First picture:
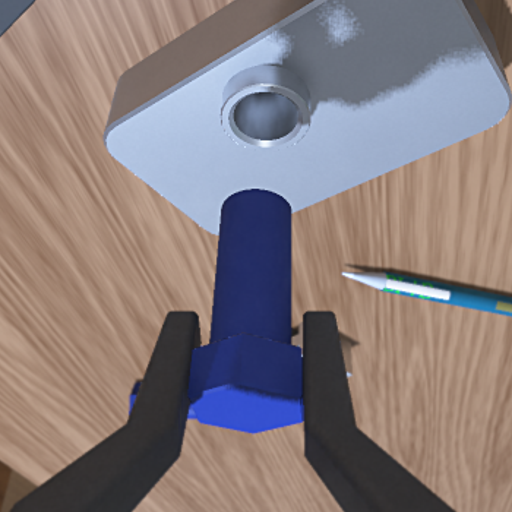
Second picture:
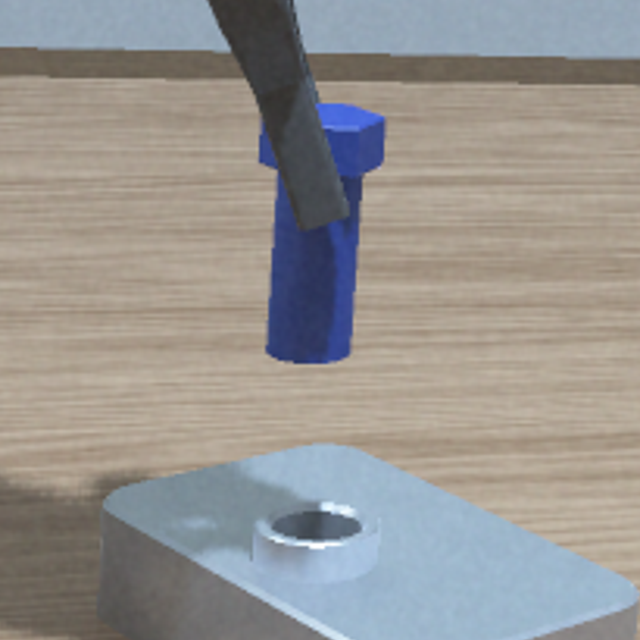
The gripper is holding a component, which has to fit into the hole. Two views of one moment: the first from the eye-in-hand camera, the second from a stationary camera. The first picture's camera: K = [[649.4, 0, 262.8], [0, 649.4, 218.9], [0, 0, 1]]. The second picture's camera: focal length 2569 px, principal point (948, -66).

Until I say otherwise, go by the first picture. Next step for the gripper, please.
Move the component 1 mm right and 4 mm to the far side. Then push it straight in.
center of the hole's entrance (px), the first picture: (265, 120)
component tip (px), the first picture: (256, 212)
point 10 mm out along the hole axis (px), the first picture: (264, 146)
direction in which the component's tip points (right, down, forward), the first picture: [0.03, -0.78, 0.63]
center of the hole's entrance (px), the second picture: (317, 521)
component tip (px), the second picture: (308, 351)
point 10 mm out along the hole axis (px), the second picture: (320, 472)
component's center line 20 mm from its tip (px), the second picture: (315, 251)
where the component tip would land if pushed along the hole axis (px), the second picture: (297, 523)
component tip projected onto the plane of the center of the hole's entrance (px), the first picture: (261, 109)
